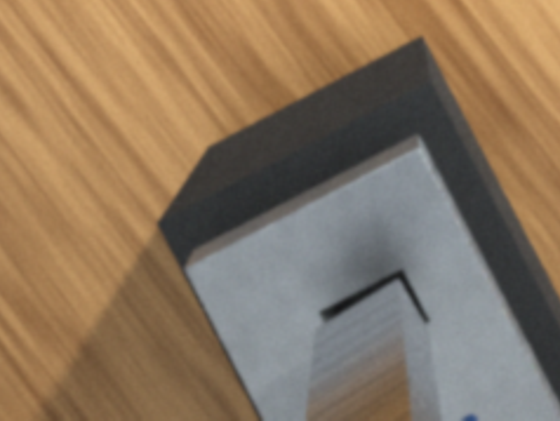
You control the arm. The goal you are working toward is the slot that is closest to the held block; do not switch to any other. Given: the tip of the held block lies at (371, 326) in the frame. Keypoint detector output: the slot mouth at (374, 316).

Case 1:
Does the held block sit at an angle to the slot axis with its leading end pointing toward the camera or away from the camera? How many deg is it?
away, 1.4 deg
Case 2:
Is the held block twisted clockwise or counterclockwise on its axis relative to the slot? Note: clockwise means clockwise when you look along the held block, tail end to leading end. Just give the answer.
counterclockwise
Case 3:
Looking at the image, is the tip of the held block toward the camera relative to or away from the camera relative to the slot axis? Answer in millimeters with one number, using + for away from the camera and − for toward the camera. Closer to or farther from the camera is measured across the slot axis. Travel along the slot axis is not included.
-3
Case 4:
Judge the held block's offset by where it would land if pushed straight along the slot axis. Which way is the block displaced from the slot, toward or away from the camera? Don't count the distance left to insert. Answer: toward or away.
toward
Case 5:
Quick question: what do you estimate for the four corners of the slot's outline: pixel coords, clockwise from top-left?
(318, 312), (402, 268), (430, 321), (346, 365)
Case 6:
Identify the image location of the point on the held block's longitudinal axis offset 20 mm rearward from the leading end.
(373, 404)
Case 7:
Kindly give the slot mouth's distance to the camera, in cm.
16.7 cm
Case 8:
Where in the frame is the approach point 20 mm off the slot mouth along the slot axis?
(371, 390)
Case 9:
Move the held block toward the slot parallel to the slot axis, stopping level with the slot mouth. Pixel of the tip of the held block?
(372, 300)
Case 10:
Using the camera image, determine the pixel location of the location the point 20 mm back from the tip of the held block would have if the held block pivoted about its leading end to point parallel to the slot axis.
(368, 407)
